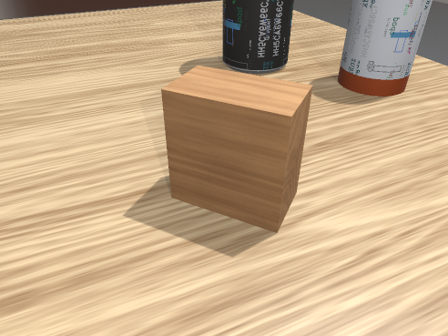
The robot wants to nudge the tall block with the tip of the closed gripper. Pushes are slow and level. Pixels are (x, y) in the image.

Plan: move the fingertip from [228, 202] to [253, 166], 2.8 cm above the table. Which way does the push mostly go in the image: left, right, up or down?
up

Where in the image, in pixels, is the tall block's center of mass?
[236, 146]

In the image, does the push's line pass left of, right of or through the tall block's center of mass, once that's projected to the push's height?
Right of it

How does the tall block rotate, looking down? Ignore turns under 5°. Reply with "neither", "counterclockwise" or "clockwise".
counterclockwise
